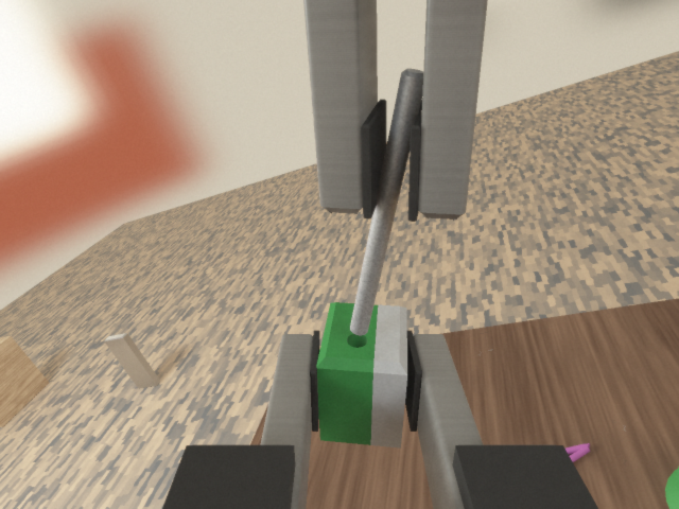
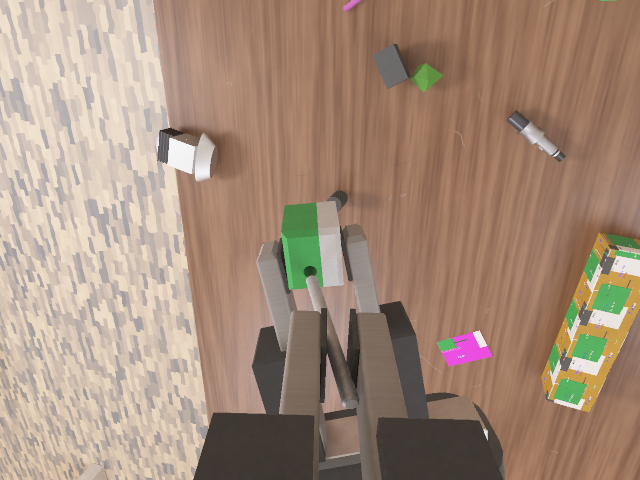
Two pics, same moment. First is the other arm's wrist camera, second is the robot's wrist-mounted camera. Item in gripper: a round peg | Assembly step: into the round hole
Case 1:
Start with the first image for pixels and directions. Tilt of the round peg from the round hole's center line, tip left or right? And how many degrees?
9° left
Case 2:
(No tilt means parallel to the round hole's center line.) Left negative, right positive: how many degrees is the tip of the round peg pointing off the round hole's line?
-9°
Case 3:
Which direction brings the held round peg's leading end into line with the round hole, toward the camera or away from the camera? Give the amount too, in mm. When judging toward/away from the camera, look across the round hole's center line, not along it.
1 mm away
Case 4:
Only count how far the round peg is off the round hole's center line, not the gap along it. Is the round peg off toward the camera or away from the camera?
toward the camera
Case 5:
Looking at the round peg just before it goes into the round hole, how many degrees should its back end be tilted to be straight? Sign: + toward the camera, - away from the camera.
-2°
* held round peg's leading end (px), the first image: [358, 330]
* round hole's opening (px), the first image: [357, 340]
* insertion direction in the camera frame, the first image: [0.01, 0.85, 0.53]
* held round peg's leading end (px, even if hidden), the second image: [311, 279]
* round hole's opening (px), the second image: [310, 271]
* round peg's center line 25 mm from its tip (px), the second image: [325, 323]
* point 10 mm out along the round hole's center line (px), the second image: [310, 286]
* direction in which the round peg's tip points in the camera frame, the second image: [-0.18, -0.43, 0.89]
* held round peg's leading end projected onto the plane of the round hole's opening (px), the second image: [311, 274]
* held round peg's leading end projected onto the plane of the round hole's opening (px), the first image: [358, 343]
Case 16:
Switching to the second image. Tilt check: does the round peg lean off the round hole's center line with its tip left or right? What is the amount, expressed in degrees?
9° left
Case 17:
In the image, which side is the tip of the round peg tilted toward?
Left
